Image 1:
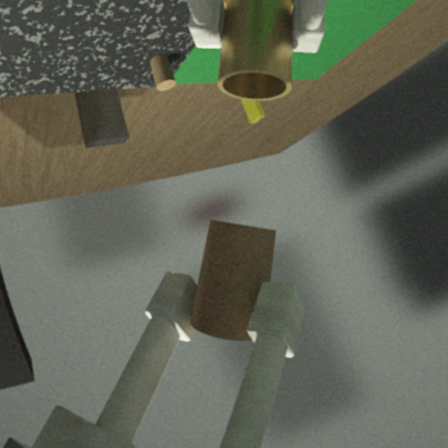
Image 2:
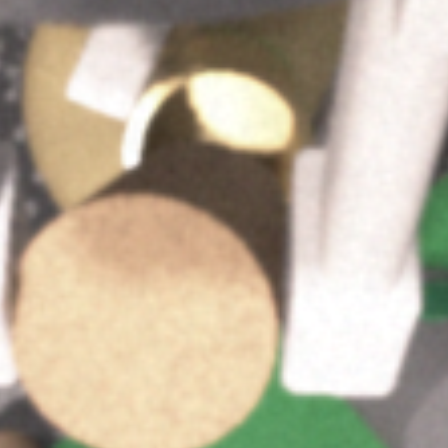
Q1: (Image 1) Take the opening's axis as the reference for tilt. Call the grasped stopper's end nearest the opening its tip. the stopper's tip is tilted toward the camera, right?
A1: yes
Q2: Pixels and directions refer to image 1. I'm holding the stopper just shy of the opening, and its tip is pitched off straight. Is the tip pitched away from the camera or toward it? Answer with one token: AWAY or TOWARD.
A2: TOWARD
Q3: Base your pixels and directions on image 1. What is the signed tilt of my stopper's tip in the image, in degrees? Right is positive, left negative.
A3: 7°
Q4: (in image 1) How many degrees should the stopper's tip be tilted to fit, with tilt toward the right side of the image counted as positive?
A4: -7°
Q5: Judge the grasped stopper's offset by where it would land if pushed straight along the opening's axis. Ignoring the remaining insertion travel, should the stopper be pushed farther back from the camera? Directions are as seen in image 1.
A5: No.
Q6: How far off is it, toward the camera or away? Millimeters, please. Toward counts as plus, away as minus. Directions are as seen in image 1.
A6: -1.0 mm
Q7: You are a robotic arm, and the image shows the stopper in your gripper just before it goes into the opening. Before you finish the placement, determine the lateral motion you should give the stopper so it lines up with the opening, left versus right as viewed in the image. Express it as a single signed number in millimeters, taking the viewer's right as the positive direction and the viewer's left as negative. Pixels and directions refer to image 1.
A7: +2.1 mm
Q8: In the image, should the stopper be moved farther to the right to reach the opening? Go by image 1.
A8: Yes
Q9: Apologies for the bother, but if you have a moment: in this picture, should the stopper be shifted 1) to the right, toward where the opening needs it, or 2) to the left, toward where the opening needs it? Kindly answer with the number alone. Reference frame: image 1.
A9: 1
